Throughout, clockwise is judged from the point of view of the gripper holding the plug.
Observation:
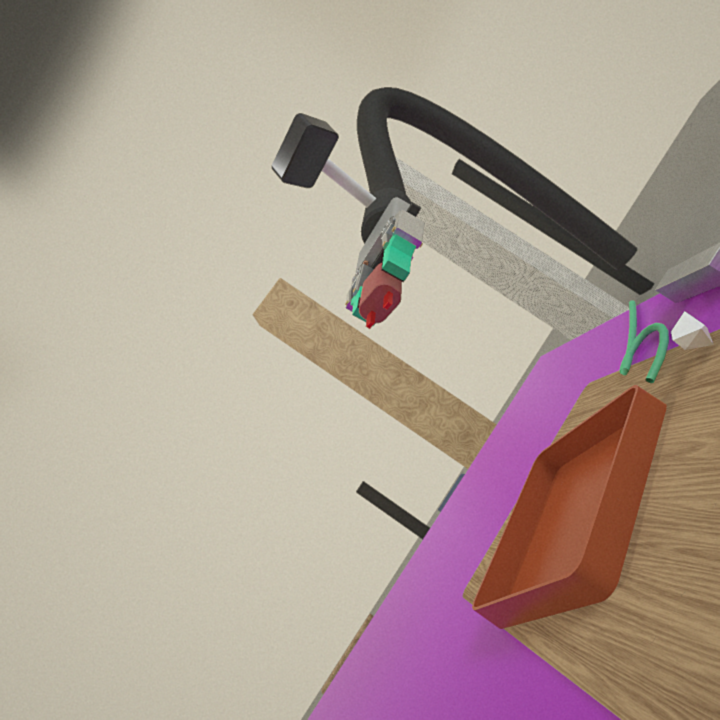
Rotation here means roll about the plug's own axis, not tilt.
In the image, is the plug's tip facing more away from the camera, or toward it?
Toward

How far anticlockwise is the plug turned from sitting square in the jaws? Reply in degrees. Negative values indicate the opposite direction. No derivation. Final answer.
7
